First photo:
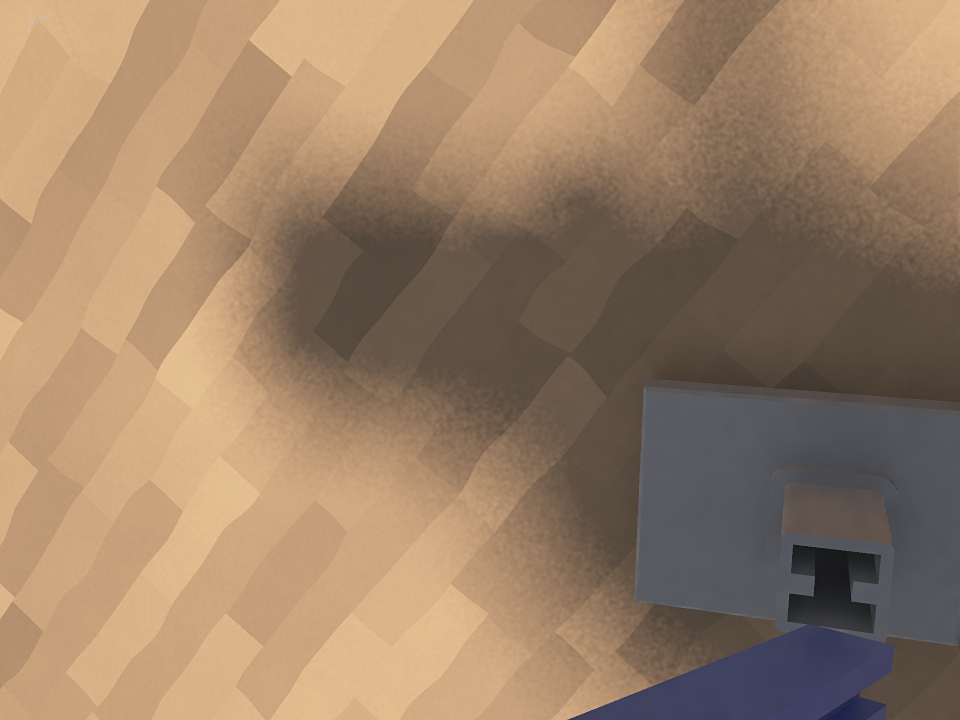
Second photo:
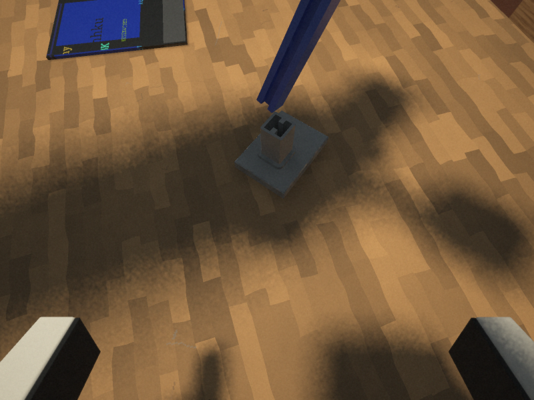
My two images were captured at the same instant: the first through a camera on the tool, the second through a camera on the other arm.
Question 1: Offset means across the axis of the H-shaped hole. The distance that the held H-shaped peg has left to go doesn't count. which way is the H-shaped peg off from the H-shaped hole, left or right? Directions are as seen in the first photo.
right
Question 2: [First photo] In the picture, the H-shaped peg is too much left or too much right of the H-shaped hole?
Too much right
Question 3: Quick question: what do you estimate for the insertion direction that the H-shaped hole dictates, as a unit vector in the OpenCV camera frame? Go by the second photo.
[0.00, 0.41, 0.91]
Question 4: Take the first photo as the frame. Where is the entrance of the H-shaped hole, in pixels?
(833, 588)
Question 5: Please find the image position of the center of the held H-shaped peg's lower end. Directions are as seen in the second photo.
(269, 102)
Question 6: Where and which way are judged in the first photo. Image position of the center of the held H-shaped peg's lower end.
(845, 676)
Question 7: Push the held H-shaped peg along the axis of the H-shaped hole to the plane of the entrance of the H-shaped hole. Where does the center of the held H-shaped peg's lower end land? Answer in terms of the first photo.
(841, 623)
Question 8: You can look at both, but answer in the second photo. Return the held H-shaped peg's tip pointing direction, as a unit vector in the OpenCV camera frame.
[-0.37, 0.49, 0.79]
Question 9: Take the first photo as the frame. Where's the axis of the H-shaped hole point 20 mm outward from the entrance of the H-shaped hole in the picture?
(837, 664)
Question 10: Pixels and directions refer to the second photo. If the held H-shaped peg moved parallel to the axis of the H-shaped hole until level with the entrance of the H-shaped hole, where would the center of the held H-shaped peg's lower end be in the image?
(269, 123)
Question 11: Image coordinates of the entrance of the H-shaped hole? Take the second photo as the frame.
(278, 125)
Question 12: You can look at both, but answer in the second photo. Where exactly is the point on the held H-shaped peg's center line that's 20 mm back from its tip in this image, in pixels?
(289, 63)
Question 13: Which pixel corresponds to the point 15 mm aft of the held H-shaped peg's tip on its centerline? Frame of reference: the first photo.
(801, 702)
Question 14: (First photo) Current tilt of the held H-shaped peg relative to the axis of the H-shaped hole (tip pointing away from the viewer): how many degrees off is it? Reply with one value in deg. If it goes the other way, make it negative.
16.2
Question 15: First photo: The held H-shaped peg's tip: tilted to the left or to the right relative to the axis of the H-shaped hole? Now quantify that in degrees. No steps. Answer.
16.3 deg right
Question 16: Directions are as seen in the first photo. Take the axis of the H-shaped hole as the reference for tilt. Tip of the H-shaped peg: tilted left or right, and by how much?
Right by 16.3°
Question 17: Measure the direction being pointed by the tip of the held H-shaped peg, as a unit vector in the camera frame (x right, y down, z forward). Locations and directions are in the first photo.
[0.57, 0.09, 0.82]
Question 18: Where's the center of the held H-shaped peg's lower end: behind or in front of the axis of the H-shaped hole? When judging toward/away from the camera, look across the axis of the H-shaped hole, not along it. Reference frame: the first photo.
behind
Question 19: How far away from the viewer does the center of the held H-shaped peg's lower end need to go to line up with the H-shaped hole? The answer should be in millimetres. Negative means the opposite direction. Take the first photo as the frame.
-4
